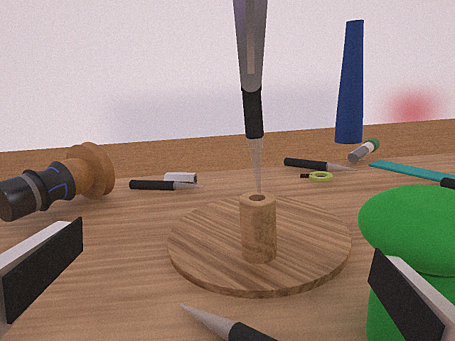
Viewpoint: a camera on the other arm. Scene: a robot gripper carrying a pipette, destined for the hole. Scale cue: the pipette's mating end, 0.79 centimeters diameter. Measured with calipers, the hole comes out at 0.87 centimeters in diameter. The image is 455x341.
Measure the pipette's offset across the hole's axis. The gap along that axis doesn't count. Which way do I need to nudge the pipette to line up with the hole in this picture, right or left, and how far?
Left, 1 mm
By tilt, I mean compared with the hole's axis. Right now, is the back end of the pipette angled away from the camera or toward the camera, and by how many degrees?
Away from the camera, 4.9 degrees
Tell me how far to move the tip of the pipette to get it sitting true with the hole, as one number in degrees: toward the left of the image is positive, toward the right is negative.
2.3°
